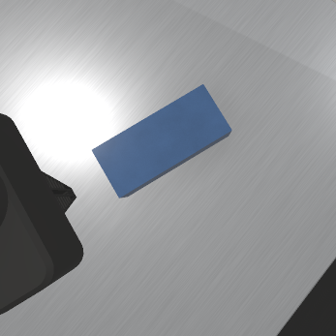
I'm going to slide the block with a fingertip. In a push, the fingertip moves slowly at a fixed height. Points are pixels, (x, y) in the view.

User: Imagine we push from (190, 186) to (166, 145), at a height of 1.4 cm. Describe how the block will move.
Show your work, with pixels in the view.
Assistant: In the view, it goes mostly up.
The center of mass is at (164, 142).
The push's line passes through the center of mass.
Pushing up, through the center of mass, slides it with almost no turn.
Answer: It slides along with almost no turn.
